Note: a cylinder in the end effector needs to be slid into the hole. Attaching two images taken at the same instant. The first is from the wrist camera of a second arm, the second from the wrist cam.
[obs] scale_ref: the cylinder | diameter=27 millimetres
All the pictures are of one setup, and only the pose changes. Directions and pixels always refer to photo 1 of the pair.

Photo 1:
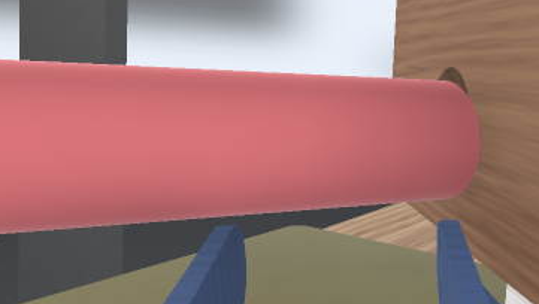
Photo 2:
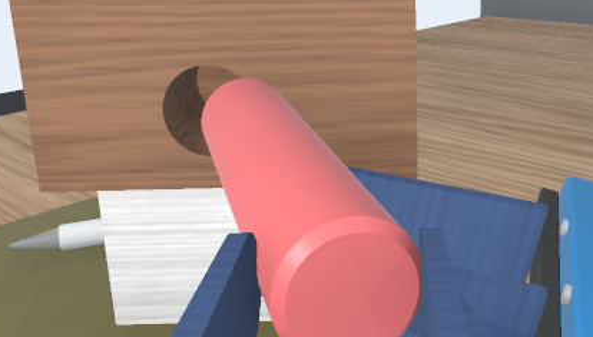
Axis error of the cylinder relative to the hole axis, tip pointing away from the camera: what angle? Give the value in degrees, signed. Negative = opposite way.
19
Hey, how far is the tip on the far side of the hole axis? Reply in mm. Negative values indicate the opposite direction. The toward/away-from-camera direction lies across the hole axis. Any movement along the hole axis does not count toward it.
-11.4
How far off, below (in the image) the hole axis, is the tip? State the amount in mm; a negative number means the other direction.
2.8
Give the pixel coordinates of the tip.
(448, 139)
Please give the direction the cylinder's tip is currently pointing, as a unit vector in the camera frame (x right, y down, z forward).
[0.85, 0.00, 0.53]

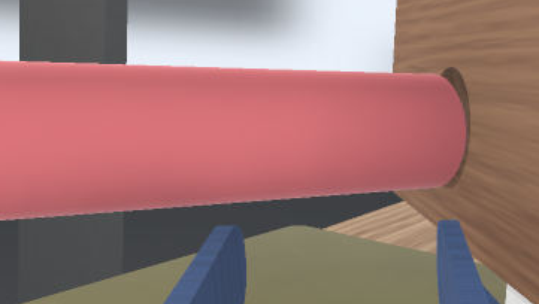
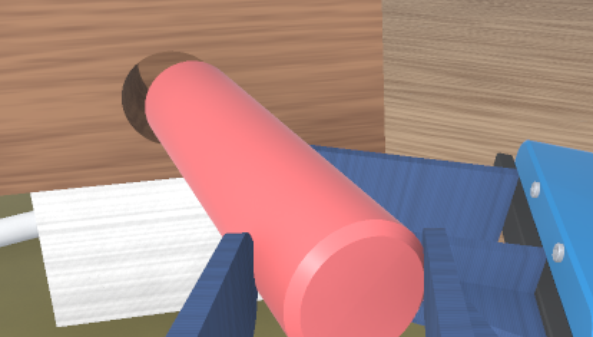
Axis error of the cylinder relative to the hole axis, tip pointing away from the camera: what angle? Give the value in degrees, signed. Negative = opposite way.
16
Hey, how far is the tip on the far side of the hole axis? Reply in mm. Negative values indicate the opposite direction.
-5.0
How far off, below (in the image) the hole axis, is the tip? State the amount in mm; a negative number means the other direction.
0.7
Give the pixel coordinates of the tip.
(438, 130)
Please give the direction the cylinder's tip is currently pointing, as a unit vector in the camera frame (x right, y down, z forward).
[0.87, -0.01, 0.48]

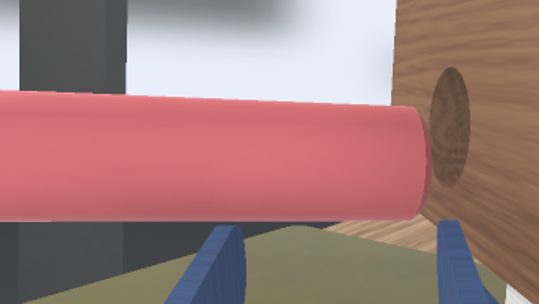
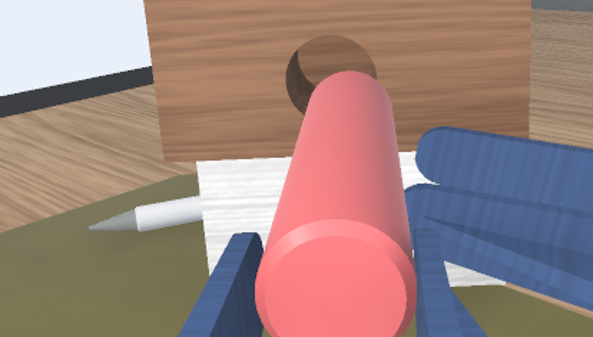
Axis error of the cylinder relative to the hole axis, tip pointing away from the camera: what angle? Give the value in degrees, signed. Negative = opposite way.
0
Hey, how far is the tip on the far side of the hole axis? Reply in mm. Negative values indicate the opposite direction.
-5.0
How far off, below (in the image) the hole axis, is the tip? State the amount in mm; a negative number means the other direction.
8.8
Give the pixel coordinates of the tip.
(416, 163)
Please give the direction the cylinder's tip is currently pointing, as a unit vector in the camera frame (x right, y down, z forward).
[0.97, 0.03, 0.22]

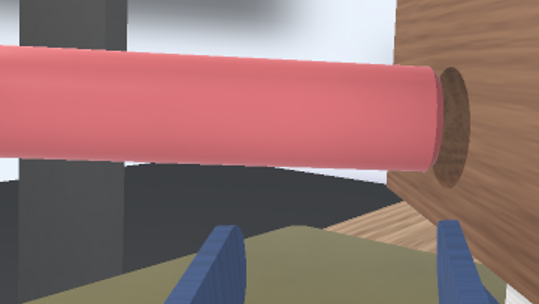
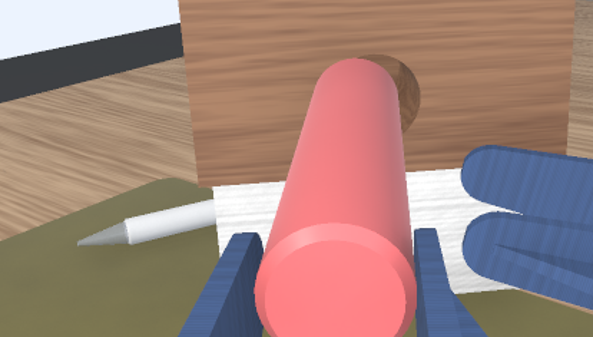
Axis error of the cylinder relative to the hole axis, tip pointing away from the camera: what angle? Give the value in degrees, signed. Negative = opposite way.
-7
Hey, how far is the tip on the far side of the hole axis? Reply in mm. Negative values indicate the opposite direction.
6.0
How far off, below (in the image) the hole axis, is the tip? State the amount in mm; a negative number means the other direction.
-2.0
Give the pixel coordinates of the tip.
(434, 119)
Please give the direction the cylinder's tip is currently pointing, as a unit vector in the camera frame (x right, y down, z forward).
[0.99, 0.04, 0.10]

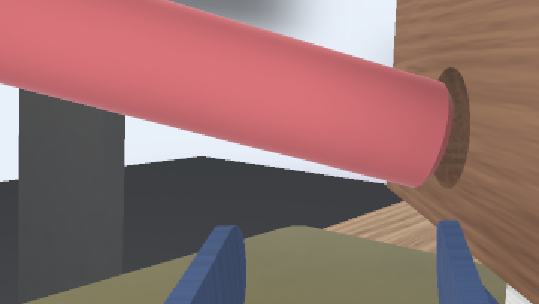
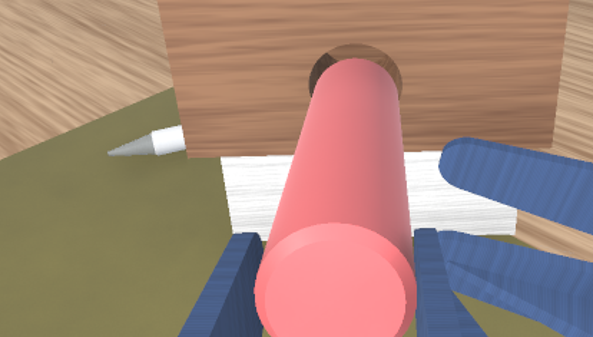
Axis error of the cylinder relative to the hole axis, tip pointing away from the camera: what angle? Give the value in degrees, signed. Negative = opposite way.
1
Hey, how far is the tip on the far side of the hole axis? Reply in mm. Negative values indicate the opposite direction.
0.1
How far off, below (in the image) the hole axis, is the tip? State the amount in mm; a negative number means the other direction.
2.2
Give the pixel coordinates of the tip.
(433, 136)
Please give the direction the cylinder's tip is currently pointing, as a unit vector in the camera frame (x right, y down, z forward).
[0.94, 0.26, 0.23]
